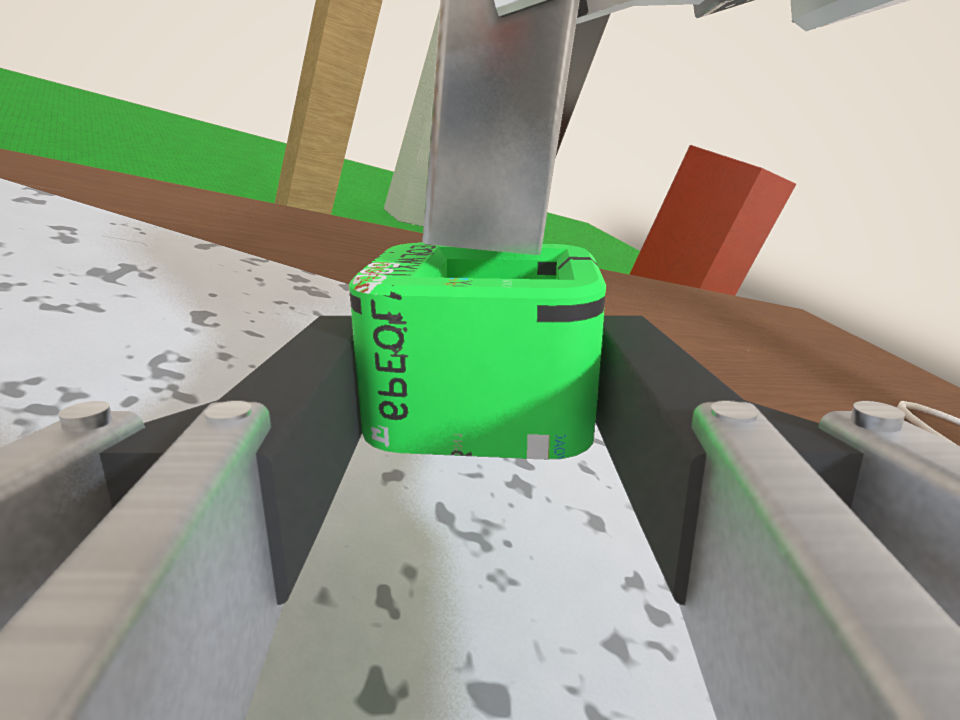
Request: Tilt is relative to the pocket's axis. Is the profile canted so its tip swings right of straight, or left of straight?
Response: Left

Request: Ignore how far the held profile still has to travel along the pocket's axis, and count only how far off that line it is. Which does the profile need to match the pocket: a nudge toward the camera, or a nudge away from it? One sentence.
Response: It needs a nudge toward the camera.

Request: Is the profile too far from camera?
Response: Yes

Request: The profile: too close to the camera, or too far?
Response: Too far

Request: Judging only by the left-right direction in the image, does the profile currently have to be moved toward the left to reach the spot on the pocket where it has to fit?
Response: No
